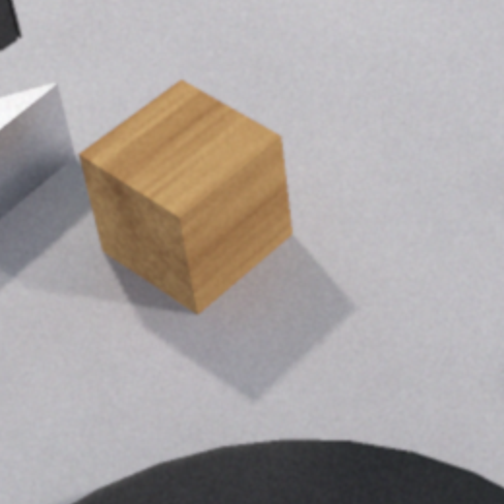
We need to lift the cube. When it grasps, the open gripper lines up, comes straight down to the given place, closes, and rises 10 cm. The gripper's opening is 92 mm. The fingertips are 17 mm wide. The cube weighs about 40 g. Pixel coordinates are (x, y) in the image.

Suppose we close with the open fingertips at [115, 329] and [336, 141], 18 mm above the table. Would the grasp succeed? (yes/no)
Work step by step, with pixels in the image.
Way in: clear.
The fingers overlap it by 23 mm from their tips.
Width at the pads: 40 mm
Once gripped, the pads press on it head-on.
Weight: about 40 g
Center of mass: [189, 195], 17 mm horizontally from the middle of where it's gripped
The pads can hold that.
Answer: yes
